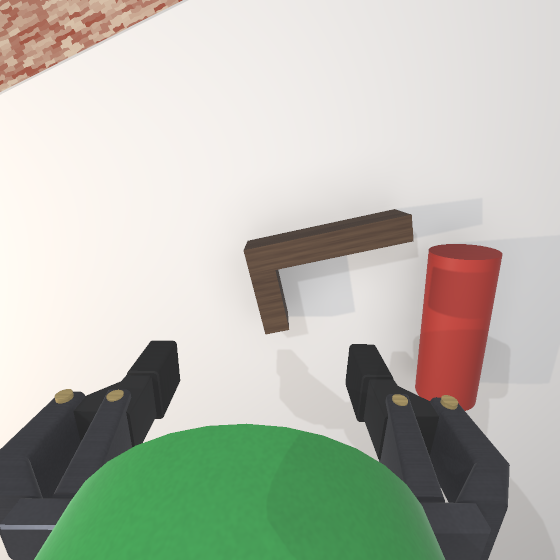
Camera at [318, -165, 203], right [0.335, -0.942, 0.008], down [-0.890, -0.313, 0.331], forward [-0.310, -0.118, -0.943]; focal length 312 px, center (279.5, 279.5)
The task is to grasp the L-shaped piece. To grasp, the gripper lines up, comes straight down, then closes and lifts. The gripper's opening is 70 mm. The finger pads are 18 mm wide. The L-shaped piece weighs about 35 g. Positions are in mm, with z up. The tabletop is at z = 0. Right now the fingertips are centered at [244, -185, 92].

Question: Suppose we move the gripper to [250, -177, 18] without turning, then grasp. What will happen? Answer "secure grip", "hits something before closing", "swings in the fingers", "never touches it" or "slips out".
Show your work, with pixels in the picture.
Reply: Open fingertips: [203, 283] and [314, 285]
Their height above the table: 18 mm
Way in: clear.
The fingers overlap it by 9 mm from their tips.
Width at the pads: 18 mm
Once gripped, the pads press on it head-on.
Weight: about 35 g
Center of mass: [308, 257], 31 mm horizontally from the middle of where it's gripped
The pads can hold that.
Answer: secure grip

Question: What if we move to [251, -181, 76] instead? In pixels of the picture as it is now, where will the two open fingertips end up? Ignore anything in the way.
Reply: [183, 325] and [337, 328]

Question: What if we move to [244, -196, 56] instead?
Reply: [220, 328] and [351, 330]

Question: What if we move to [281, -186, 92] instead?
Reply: [205, 284] and [388, 287]
